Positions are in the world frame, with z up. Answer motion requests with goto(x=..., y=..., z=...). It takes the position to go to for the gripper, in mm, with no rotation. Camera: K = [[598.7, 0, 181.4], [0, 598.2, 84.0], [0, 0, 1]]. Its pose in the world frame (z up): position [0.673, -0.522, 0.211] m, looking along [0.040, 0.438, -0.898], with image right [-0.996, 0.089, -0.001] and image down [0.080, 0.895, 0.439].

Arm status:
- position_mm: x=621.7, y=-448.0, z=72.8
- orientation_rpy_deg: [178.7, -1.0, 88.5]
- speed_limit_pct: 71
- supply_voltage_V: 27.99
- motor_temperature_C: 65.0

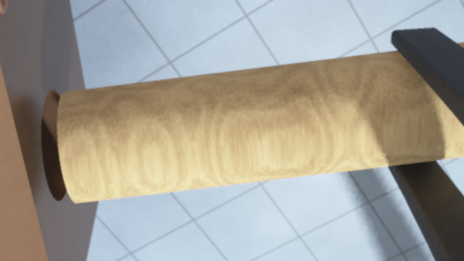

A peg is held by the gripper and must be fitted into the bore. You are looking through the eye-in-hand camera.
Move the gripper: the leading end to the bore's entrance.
goto(x=627.3, y=-445.0, z=66.2)
